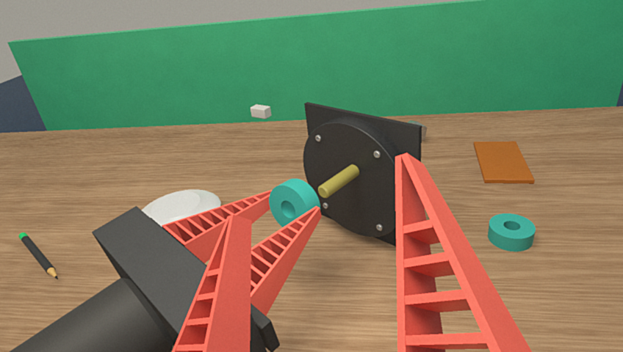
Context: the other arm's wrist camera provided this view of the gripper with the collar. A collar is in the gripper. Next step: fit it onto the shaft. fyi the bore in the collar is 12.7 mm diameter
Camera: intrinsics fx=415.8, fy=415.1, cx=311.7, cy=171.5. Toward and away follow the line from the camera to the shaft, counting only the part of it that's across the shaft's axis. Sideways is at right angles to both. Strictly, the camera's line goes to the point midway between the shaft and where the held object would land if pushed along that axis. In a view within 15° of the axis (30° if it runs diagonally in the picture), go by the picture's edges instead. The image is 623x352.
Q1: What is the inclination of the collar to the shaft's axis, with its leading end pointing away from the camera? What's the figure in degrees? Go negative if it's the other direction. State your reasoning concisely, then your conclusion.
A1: Leading end at (300, 201)
10 mm back along its center line: (291, 207)
If it were straight, that would be at (290, 208)
The difference has a component of 1.2 px towards the camera
At about 0.81 px/mm, that's 1.2 / 0.81 = 1.5 mm
Its rear end leans asin(1.5 / 10) = 9° that way, so its leading end points away from the camera
Final answer: +9
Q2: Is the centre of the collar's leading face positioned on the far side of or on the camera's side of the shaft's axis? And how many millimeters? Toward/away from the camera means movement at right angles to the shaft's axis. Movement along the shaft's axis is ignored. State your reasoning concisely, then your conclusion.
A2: Leading end at (300, 201), shaft at (322, 192)
Gap along the axis ≈ 22.2 mm
Pushed straight on, it lands at (321, 187)
Its miss has a component of 2.3 px towards the camera
Scale that way ≈ 0.84 px/mm
Offset = 2.3 / 0.84 = 2.7 mm
Final answer: Camera's side, 2.7 mm
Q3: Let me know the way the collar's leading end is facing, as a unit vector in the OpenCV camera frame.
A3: [0.61, -0.34, 0.72]
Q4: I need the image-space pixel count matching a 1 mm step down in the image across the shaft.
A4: 1.4
